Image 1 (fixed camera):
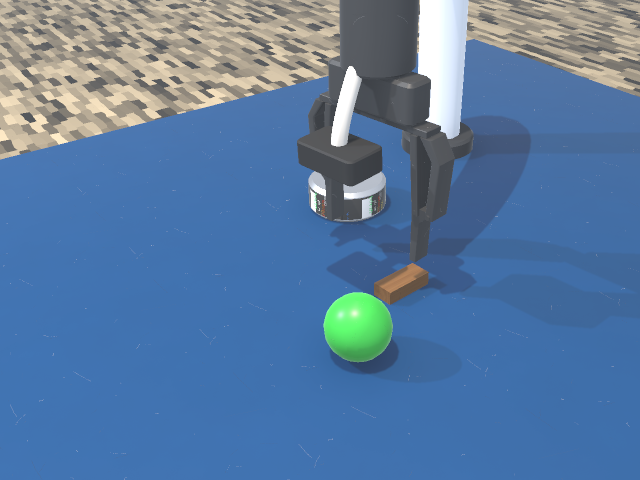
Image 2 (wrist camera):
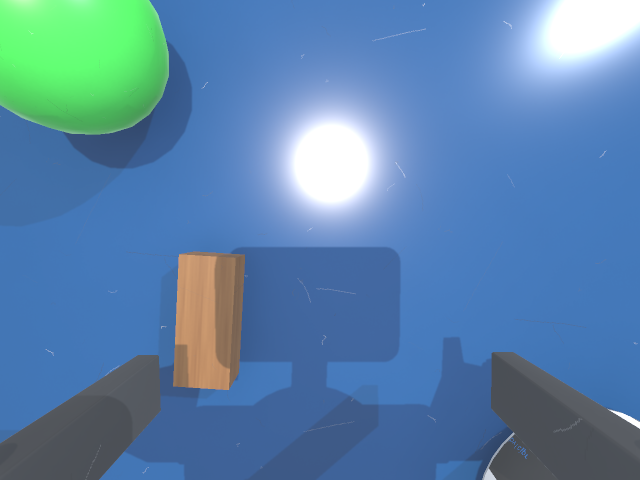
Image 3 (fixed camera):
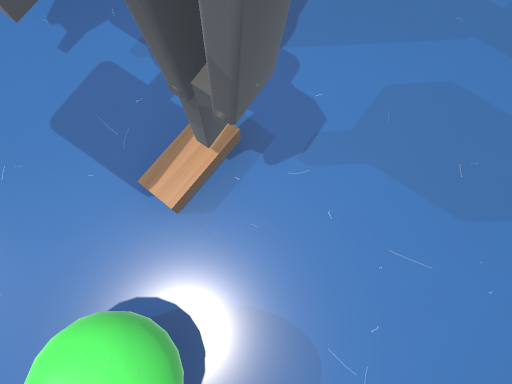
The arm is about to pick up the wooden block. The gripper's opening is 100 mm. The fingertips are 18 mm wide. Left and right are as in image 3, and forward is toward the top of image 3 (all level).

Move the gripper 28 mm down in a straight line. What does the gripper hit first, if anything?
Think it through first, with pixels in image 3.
Path of the gripper's tip: [115, 64] to [135, 94]
Height above the table: 34 mm to 6 mm
After 22 mm, a finger hits the wooden block at [234, 134].
Answer: The wooden block
